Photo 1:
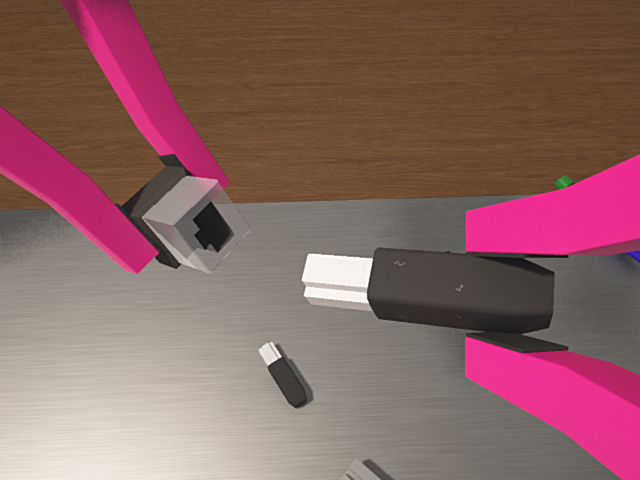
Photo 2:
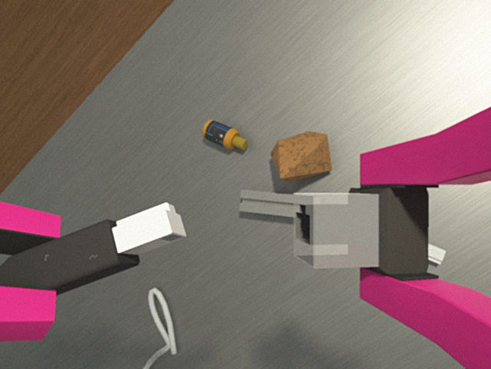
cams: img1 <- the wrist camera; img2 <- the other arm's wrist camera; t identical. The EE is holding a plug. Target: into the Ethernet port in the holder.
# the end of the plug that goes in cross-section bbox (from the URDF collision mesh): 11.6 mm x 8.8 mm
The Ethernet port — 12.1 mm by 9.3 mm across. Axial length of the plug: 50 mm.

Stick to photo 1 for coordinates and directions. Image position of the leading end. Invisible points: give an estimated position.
(312, 277)
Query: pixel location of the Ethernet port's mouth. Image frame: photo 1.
(214, 227)
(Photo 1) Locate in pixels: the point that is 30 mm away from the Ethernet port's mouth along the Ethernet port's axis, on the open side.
(290, 245)
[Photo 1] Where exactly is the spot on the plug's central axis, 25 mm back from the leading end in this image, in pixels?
(421, 288)
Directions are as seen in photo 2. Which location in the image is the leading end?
(176, 223)
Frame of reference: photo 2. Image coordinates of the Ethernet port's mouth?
(302, 227)
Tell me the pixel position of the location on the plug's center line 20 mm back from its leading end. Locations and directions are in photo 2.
(108, 248)
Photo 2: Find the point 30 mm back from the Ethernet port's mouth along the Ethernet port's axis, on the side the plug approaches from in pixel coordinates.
(182, 229)
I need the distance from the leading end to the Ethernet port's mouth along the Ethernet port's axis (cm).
3.2
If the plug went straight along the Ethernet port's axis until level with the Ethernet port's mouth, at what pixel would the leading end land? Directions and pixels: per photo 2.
(292, 221)
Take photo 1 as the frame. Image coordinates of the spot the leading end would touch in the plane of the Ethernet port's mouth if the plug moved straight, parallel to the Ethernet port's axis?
(231, 254)
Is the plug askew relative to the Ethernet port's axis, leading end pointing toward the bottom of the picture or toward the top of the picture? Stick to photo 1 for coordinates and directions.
Down
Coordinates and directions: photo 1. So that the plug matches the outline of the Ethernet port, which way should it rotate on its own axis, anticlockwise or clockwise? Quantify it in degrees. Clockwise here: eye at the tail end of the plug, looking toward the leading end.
15° clockwise
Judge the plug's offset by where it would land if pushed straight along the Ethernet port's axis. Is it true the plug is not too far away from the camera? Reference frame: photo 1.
No
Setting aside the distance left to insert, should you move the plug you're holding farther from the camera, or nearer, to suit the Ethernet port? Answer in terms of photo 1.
Nearer
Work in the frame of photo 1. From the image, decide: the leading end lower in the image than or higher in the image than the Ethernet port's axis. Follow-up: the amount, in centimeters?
0.6 cm lower
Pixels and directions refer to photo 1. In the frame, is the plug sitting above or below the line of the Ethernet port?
Below
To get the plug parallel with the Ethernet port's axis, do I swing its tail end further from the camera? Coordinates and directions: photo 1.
No
